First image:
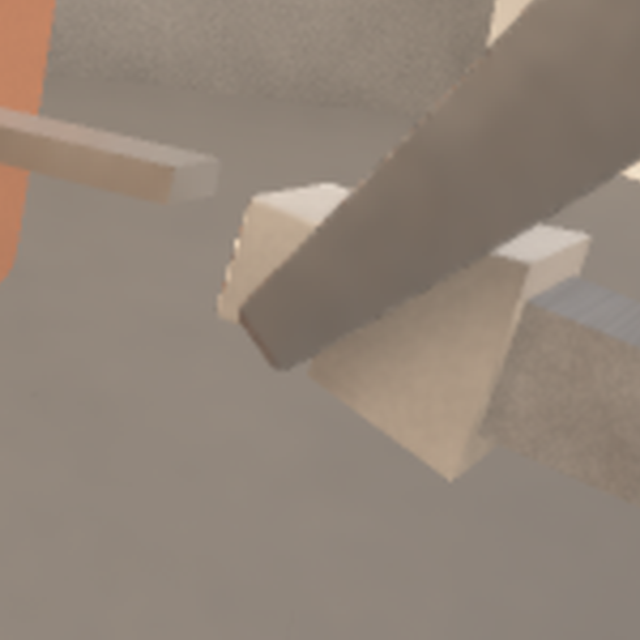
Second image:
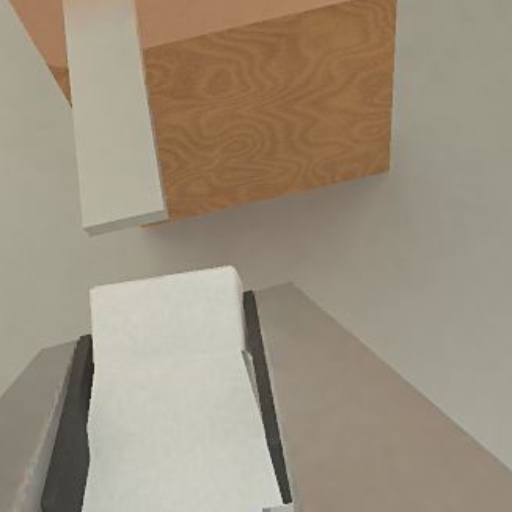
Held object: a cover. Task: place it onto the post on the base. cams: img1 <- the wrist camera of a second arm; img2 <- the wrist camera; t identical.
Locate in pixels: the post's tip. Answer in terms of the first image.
[195, 181]
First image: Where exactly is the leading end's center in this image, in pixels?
[274, 245]
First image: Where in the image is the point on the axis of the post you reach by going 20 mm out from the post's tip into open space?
[430, 238]
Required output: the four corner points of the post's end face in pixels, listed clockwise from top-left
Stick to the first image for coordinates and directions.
[174, 166], [221, 158], [214, 194], [167, 205]
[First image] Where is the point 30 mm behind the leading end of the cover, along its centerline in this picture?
[612, 387]
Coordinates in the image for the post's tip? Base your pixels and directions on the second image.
[126, 223]
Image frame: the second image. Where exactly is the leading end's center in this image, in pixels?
[168, 283]
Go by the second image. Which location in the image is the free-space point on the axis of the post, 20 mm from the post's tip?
[149, 409]
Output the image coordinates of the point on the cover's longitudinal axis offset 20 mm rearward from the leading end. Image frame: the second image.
[188, 484]
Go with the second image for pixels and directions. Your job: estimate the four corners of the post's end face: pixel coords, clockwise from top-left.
[83, 227], [164, 209], [168, 218], [89, 237]
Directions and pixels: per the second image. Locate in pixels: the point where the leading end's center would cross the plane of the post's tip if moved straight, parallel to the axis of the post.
[160, 229]
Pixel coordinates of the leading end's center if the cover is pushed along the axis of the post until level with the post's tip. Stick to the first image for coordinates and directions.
[202, 227]
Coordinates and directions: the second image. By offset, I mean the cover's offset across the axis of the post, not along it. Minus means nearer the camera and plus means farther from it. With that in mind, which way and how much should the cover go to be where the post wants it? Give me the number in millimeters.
-3.6 mm
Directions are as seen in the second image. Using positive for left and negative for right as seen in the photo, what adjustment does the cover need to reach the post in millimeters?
+3.9 mm
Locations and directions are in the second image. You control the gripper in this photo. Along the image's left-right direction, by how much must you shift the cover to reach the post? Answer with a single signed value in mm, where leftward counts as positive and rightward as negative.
+3.9 mm
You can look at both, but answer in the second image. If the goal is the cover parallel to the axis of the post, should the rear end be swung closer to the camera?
yes
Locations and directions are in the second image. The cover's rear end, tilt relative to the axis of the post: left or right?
left
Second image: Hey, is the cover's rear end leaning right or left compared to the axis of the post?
left
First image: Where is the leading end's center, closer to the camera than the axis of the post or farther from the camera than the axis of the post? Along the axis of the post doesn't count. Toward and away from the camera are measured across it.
farther
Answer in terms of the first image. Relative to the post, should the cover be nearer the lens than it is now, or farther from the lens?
Nearer
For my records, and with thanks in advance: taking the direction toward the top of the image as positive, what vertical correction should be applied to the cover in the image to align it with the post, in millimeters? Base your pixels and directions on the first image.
+3.5 mm
